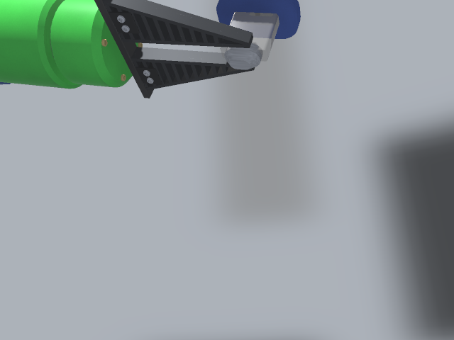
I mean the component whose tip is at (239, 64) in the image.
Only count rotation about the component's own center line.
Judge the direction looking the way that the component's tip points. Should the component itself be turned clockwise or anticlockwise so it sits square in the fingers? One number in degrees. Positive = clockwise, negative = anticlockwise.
0

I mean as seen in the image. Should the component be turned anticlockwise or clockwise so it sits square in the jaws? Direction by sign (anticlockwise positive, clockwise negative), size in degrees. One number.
0
